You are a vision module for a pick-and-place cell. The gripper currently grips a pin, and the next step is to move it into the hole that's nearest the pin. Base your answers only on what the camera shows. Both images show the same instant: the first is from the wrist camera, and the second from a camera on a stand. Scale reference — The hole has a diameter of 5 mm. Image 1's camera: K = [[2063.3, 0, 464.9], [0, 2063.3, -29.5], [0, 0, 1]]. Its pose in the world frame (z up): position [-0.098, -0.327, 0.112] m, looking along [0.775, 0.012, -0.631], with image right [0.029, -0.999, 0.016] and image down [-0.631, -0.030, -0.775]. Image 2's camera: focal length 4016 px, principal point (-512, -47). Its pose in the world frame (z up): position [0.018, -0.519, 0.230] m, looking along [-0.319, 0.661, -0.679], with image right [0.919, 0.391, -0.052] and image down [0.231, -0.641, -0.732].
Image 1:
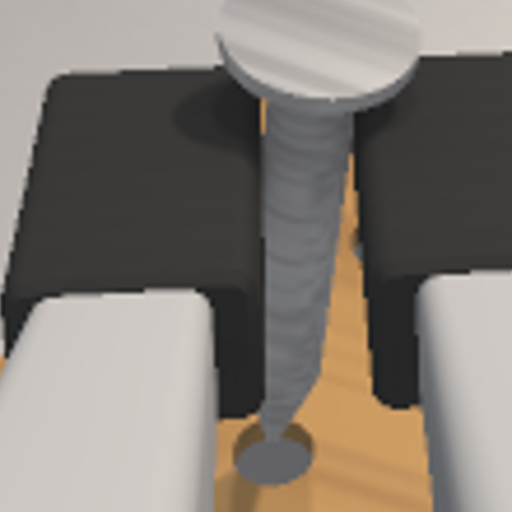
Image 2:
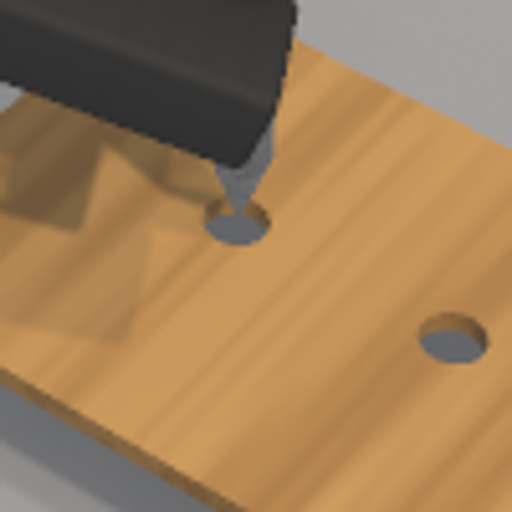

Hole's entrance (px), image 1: (273, 451)
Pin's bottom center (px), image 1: (272, 439)
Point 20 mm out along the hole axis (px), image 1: (257, 217)
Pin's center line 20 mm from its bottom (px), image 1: (299, 209)
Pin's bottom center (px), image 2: (238, 210)
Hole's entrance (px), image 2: (236, 221)
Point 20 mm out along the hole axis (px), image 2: (257, 25)
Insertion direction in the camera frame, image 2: [0.05, 0.73, 0.68]
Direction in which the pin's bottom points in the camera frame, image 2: [0.11, 0.66, 0.75]
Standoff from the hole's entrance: 1.1 mm
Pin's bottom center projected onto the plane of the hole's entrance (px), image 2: (236, 221)
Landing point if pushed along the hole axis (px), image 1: (273, 451)
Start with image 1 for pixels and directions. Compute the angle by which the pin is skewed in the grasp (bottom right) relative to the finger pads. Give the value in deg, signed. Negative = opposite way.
-6.6
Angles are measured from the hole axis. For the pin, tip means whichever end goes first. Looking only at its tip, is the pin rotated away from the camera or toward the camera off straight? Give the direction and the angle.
Away from the camera, 1.8°
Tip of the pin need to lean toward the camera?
Yes
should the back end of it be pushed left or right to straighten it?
left
